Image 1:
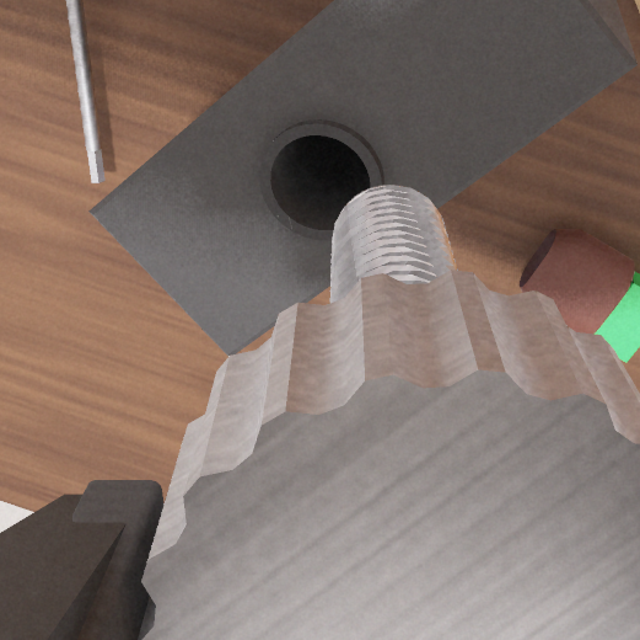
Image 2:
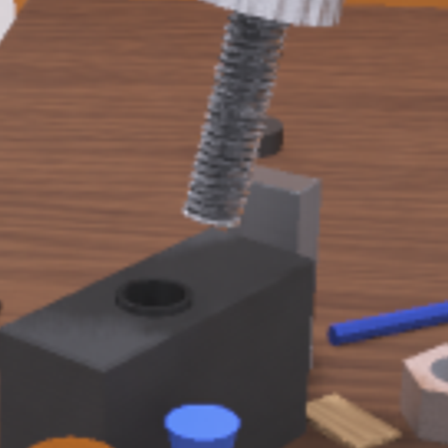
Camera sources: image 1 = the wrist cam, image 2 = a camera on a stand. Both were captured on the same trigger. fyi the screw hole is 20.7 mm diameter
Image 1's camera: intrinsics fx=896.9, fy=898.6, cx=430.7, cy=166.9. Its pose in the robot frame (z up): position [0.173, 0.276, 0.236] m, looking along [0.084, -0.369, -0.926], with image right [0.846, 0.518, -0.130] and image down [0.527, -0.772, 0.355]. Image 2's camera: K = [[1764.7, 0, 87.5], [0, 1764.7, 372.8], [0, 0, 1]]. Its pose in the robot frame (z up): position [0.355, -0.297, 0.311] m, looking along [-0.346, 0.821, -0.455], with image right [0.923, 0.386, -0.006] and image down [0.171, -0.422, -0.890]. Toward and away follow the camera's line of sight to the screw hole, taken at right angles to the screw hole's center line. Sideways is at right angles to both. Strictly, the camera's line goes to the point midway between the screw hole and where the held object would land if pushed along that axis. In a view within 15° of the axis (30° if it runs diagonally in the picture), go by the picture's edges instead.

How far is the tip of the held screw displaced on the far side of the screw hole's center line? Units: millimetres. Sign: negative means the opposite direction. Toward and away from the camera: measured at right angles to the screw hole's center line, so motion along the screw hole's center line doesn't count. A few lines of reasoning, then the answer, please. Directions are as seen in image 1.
Image 1: tip at (389, 235), screw hole at (320, 183)
Image 2: tip at (211, 217), screw hole at (154, 293)
Let g be the gap along the axis, d the offset away from image 1's camera, and s the offset to the right in image 1
s ≈ 16.0 mm
In image 1 it looks 1.1 mm out along the axis: 0.44 g + 0.89 d - 0.09 s = 1.1
In image 2 it looks 24.5 mm out along the axis: 0.91 g - 0.4 d - 0.12 s = 24.5
Solving: g = 24.9 mm, d = -9.4 mm
So: -9.4

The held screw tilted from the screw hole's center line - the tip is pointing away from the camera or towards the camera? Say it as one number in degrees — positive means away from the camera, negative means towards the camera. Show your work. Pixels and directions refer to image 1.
Tip at (389, 235)
50 mm back along its center line: (408, 388)
If it were straight, that would be at (318, 410)
The difference has a component of 54.1 px towards the camera
At about 6.84 px/mm, that's 54.1 / 6.84 = 7.9 mm
Its back end leans asin(7.9 / 50) = 9° that way, so its tip points away from the camera
So: 9

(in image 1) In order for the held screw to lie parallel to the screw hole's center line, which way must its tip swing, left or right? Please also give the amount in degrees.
right, 9°
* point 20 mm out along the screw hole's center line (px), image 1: (293, 224)
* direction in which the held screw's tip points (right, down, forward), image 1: [-0.09, -0.30, 0.95]
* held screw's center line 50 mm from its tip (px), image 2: (247, 66)
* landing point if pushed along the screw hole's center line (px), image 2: (209, 288)
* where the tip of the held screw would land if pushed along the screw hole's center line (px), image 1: (411, 182)

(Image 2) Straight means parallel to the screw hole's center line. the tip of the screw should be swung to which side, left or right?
right

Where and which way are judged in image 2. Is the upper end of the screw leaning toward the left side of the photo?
No
